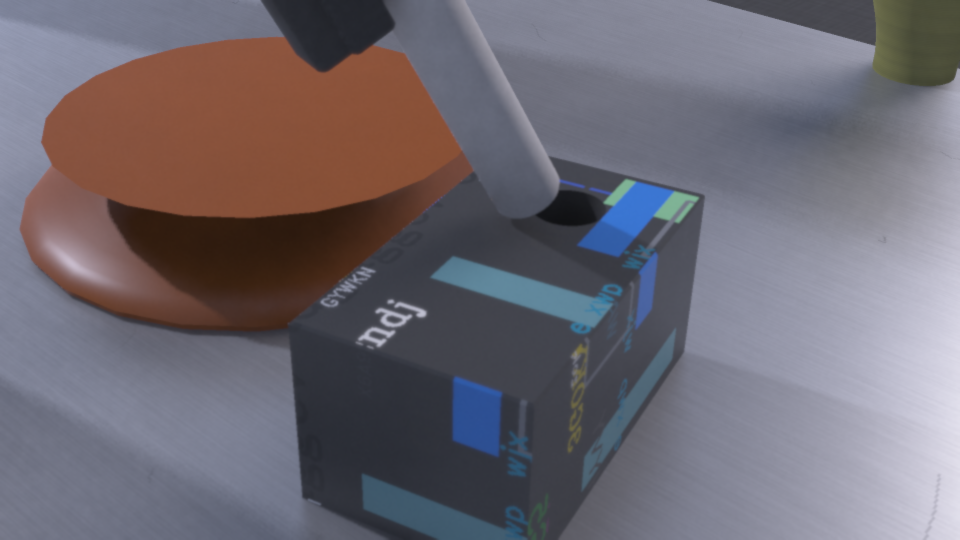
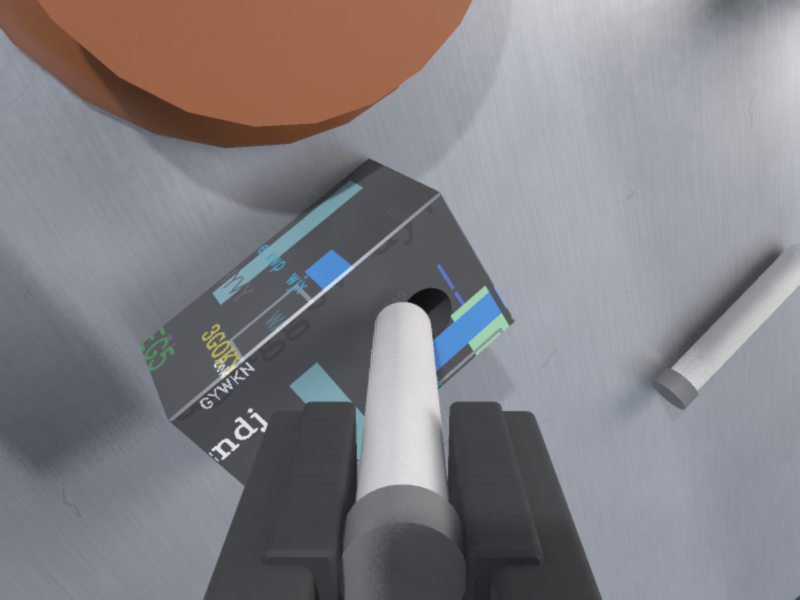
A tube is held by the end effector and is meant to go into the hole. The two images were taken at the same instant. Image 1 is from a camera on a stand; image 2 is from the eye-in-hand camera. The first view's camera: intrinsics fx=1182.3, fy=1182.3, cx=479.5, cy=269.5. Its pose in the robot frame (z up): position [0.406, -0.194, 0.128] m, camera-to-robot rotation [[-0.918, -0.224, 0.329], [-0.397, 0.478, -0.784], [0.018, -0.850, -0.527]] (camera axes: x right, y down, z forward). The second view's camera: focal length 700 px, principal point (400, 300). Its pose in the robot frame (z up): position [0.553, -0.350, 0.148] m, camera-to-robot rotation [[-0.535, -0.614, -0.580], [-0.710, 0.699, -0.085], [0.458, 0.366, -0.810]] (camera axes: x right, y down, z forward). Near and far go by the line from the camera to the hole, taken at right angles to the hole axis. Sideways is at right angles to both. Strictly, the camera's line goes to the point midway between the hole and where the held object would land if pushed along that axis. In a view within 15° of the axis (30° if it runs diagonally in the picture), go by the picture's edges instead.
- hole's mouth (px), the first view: (568, 207)
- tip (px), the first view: (529, 196)
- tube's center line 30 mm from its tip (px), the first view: (450, 55)
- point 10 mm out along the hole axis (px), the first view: (572, 155)
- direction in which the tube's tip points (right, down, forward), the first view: [0.43, 0.68, 0.60]
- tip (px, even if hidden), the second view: (402, 327)
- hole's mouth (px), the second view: (426, 315)
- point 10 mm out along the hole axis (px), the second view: (450, 334)
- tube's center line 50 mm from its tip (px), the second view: (402, 460)
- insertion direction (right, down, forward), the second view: [-0.46, -0.37, 0.81]
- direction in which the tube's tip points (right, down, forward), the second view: [0.00, -0.33, 0.94]
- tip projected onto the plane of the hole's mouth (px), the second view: (394, 320)
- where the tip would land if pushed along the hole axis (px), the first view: (528, 216)
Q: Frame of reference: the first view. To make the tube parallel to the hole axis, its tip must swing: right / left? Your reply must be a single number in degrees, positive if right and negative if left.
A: -25.5
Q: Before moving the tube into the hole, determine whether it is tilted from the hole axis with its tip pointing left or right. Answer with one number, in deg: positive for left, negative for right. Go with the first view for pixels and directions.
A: -25.5
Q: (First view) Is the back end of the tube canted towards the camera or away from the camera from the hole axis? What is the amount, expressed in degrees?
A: towards, 11.7°
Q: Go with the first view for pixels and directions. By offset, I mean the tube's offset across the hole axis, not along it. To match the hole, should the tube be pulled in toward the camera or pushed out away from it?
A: Pushed out
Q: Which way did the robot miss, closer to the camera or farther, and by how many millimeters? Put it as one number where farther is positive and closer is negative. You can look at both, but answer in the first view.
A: -3.7 mm
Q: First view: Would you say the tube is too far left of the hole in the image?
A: Yes
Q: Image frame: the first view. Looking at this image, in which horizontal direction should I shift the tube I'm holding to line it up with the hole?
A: To the right.
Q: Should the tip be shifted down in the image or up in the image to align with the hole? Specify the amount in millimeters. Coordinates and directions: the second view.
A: up, 5.0 mm
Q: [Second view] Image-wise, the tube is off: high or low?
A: Low
